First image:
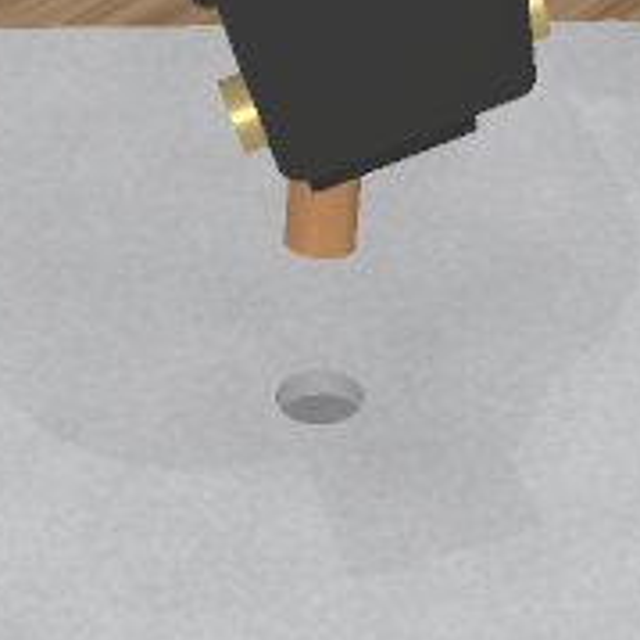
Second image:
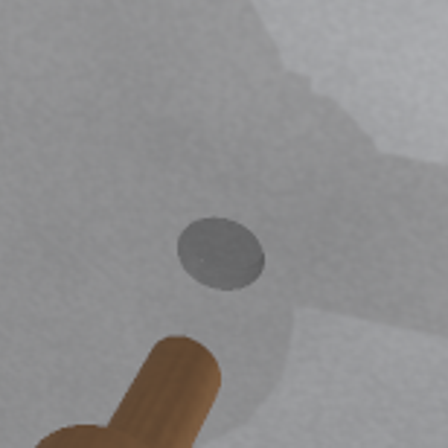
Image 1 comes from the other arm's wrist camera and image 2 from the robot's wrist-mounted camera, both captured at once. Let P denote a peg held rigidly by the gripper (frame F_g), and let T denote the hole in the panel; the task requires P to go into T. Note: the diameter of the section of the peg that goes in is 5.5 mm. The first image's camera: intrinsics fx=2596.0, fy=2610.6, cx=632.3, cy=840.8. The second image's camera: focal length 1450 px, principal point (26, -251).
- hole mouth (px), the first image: (319, 396)
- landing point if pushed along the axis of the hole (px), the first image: (325, 389)
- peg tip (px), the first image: (319, 243)
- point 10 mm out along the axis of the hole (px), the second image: (202, 340)
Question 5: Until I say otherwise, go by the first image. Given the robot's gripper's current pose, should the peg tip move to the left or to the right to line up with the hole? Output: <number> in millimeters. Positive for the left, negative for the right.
0.5
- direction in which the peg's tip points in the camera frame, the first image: [-0.15, 0.79, 0.59]
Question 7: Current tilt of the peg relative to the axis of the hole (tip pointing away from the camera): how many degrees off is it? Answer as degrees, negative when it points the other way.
-10.9
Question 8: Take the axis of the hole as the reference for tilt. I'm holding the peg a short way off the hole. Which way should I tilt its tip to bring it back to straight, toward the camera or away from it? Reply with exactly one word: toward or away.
away
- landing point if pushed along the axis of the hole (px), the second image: (211, 245)
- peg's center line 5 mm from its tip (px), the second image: (163, 410)
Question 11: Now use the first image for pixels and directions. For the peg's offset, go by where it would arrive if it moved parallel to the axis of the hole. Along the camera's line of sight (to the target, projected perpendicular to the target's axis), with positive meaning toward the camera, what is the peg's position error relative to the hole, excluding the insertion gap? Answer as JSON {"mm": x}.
{"mm": -0.9}
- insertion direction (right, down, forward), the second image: [0.26, -0.33, 0.91]
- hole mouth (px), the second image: (220, 254)
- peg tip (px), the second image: (184, 371)
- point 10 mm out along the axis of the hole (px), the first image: (315, 295)
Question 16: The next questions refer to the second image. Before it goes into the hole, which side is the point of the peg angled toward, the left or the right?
It's angled toward the right.
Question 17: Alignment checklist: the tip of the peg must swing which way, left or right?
left
